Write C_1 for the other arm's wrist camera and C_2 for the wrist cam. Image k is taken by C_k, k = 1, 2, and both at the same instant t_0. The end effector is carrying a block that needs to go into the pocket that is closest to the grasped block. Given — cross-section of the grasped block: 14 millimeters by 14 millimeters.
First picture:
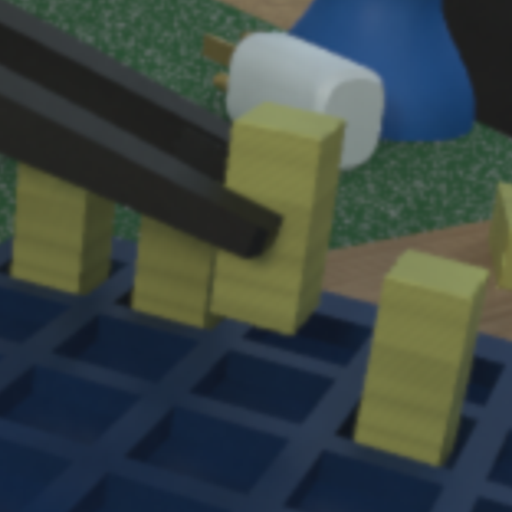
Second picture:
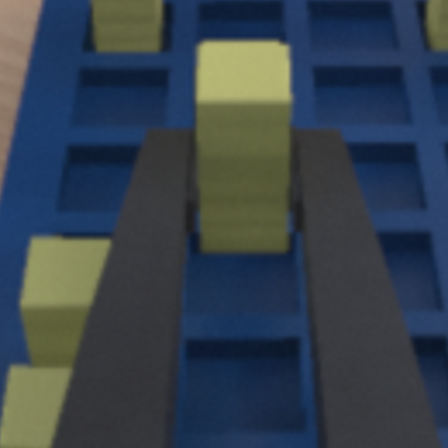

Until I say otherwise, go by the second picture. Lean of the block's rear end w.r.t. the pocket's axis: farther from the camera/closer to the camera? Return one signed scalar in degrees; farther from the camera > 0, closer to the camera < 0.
0
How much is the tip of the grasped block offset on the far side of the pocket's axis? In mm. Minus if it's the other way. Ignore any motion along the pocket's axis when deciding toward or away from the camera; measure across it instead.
-1.6
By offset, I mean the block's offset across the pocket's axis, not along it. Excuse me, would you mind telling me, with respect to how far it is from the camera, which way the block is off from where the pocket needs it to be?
Too near the camera
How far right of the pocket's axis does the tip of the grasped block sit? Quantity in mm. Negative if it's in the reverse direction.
+0.4
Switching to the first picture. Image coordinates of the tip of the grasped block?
(265, 310)
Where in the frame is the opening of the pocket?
(264, 385)
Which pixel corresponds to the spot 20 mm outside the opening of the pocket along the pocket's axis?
(280, 274)
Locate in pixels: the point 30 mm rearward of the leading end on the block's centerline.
(289, 133)
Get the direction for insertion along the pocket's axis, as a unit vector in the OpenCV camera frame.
[-0.04, 0.89, 0.46]
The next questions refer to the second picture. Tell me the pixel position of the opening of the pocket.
(241, 272)
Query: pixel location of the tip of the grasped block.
(244, 224)
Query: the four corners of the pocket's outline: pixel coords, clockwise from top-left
(188, 233), (295, 232), (299, 313), (184, 314)
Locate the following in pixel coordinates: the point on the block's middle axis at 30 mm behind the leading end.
(243, 83)
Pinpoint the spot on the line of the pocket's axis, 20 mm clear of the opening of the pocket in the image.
(241, 188)
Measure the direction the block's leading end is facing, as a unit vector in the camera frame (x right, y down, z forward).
[0.00, 0.78, 0.63]
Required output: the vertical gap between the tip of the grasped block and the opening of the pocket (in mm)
13.3 mm
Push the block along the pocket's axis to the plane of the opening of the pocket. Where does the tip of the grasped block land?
(244, 278)
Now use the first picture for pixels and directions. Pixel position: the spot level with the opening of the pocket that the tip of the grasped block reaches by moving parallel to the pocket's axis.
(254, 384)
